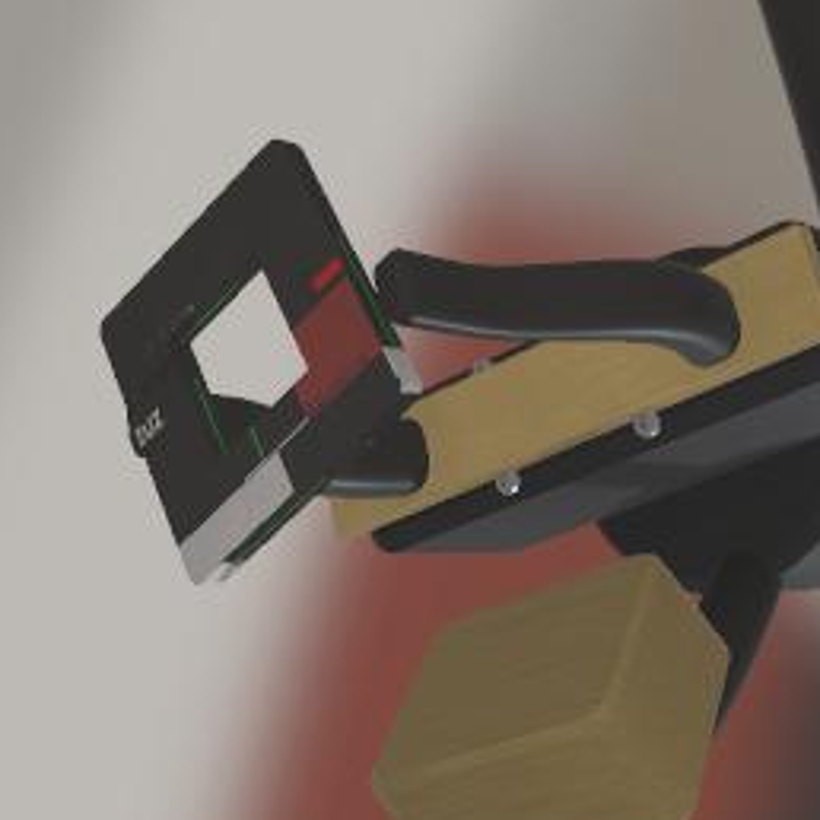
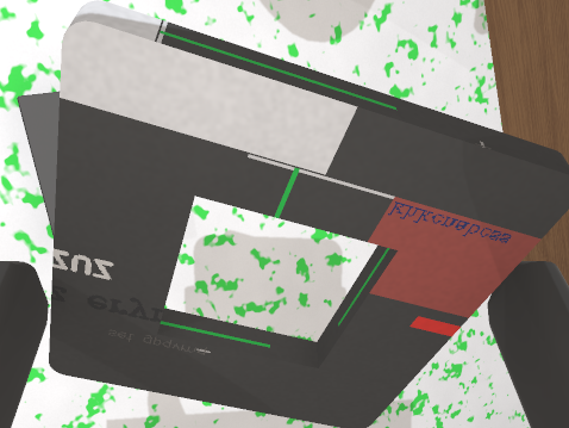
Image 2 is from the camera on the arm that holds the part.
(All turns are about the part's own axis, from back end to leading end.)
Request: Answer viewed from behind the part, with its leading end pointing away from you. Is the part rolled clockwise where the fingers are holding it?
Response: Yes
